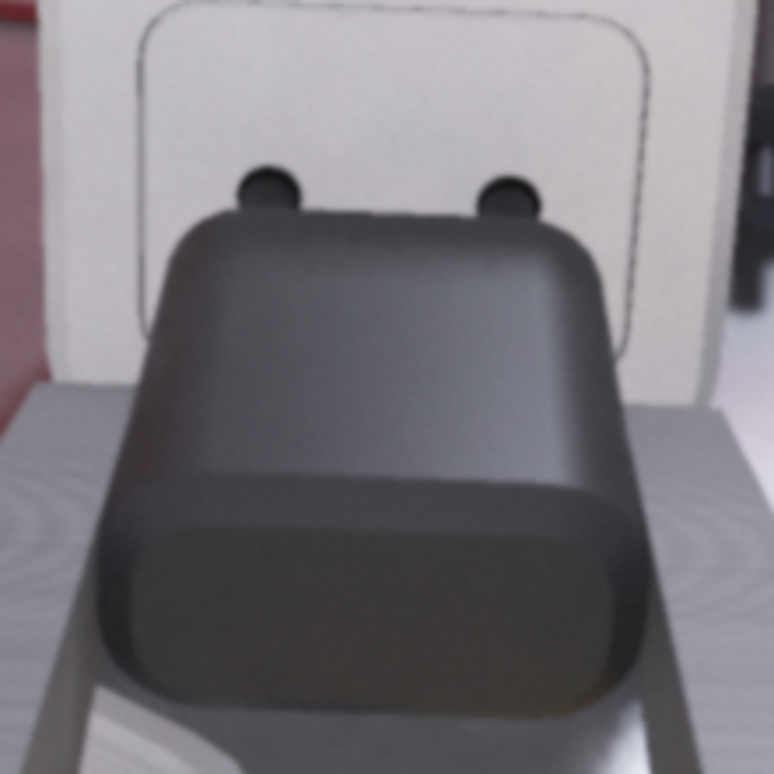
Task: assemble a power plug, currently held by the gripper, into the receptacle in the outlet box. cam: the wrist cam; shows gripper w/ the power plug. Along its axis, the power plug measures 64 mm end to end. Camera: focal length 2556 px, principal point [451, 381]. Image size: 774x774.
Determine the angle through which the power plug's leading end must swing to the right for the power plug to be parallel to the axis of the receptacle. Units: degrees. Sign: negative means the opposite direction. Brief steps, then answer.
Leading end at [387, 206]
50 mm back along its center line: [376, 499]
If it were straight, that would be at [374, 500]
The difference has a component of 1.8 px to the right
At about 16.26 px/mm, that's 1.8 / 16.26 = 0.1 mm
Its back end leans asin(0.1 / 50) = 0° that way
Answer: 0

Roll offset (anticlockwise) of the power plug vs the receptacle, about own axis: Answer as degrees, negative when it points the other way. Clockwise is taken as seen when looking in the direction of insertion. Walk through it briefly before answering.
Across its leading end, its midline runs from [241, 201] to [533, 212]
Matched to the receptacle, that would run from [241, 201] to [533, 212]
So it's rolled about 0°
Answer: 0

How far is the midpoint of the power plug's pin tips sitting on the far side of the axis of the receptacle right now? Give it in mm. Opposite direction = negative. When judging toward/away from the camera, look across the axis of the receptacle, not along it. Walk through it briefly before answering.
Leading end at [387, 206], receptacle at [389, 201]
Gap along the axis ≈ 0.2 mm
Pushed straight in, it lands at [387, 206]
Its miss has a component of 4.8 px further from the camera
Scale that way ≈ 11.79 px/mm
Offset = 4.8 / 11.79 = 0.4 mm
Answer: +0.4

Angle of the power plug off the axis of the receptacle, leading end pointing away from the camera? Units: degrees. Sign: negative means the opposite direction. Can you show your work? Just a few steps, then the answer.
If it were straight, the power plug would be seen about 21° from end-on
It's seen about 21° from end-on
Its back end leans 21 - 21 = 0°
Answer: 0
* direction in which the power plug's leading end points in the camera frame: [-0.01, -0.42, 0.91]
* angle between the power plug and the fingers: 0 degrees
